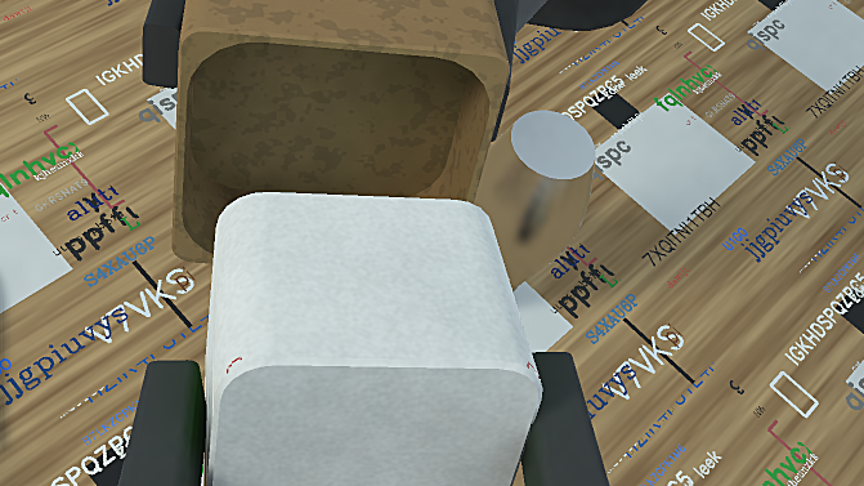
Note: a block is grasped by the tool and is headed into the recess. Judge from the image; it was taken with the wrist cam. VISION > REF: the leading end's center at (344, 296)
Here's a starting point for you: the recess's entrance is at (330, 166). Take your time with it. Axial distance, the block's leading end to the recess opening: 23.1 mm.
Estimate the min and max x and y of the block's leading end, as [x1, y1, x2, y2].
[207, 190, 495, 386]
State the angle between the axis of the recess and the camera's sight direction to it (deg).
42
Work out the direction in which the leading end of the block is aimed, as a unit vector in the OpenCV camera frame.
[-0.10, -0.57, 0.82]
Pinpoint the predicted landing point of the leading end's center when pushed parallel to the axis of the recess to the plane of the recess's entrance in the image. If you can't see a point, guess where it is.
(339, 174)
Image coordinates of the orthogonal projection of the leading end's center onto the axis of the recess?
(333, 289)
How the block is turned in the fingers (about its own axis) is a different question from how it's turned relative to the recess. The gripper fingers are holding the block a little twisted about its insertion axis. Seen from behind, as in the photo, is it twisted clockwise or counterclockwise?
Clockwise
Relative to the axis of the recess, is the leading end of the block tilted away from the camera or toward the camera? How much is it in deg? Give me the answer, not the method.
4° away
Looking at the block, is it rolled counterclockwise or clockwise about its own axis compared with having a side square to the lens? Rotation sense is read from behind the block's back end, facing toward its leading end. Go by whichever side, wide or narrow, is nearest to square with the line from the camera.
Clockwise
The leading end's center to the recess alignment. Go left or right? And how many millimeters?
1.3 mm left
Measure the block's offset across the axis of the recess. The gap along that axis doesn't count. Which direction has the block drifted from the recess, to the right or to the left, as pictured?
It has drifted to the right.
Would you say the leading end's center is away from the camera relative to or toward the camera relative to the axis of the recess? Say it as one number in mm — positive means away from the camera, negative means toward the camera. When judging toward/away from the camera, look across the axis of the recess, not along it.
1.5
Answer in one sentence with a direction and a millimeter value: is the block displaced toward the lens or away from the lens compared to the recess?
It is displaced 1.5 mm away from the lens.
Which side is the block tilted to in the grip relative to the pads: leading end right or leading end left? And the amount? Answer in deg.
5° left
